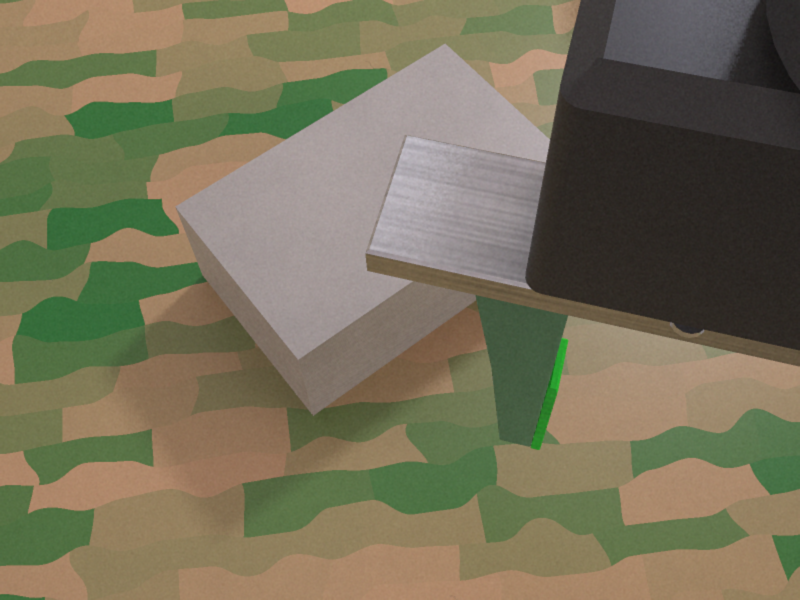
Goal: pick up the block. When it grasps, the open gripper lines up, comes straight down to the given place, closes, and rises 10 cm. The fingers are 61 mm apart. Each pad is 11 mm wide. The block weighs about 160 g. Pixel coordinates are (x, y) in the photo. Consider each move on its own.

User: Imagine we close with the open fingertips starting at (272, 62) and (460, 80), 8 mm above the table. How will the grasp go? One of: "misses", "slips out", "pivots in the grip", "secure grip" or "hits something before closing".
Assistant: misses

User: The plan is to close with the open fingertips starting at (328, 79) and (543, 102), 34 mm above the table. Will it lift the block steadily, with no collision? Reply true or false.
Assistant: false

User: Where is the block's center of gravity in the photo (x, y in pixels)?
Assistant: (381, 223)
